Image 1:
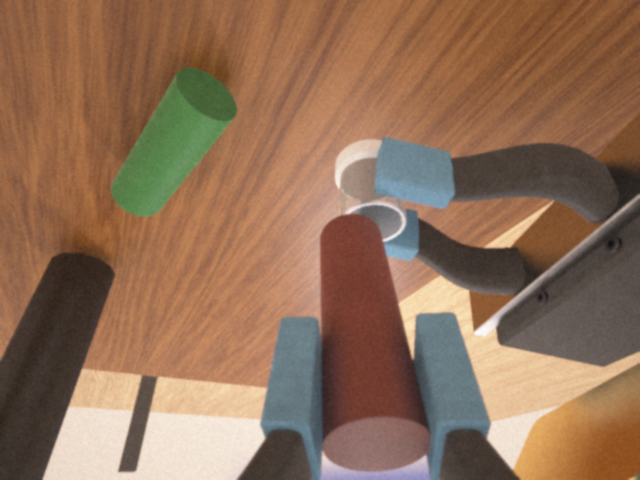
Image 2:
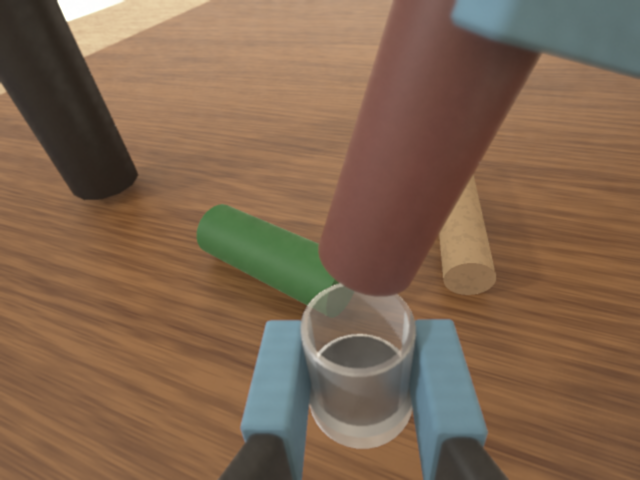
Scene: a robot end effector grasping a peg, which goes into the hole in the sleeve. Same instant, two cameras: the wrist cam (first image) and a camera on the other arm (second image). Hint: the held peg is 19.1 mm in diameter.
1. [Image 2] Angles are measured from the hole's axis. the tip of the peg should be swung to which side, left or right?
right
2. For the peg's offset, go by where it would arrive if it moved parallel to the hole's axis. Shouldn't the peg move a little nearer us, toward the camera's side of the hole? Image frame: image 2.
Yes
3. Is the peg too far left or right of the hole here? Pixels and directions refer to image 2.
right
